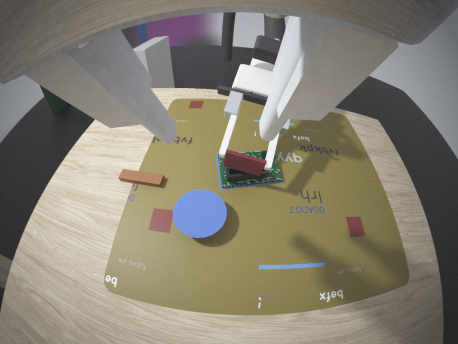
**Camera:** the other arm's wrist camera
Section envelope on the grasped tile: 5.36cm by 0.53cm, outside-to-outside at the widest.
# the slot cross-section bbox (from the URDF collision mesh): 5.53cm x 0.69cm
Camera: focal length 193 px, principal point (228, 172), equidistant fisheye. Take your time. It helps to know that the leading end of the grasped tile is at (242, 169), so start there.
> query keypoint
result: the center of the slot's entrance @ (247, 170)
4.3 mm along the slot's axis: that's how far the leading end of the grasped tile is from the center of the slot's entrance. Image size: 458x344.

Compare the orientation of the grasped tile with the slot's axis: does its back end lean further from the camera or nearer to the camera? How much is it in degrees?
2° nearer
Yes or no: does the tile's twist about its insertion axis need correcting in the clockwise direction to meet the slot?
No
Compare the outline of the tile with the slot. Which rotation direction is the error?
Clockwise
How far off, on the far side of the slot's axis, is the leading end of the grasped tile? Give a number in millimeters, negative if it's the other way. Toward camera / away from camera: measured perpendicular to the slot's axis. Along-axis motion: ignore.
-3.5
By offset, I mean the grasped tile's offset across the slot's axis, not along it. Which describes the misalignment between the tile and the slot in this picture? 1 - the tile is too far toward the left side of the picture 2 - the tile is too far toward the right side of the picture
1
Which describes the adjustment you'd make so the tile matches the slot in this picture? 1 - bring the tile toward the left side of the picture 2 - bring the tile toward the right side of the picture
2
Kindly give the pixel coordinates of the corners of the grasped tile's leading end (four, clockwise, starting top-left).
(224, 163), (260, 173), (259, 176), (223, 166)
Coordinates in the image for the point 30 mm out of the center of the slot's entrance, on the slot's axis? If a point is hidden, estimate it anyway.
(251, 159)
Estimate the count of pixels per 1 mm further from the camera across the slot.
0.6
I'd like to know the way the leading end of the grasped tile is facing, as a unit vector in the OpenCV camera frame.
[-0.09, 0.46, 0.88]
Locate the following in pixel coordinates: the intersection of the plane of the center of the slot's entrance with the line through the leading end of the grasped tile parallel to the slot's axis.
(241, 171)
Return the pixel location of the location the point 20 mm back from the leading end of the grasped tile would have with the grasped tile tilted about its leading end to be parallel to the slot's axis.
(243, 162)
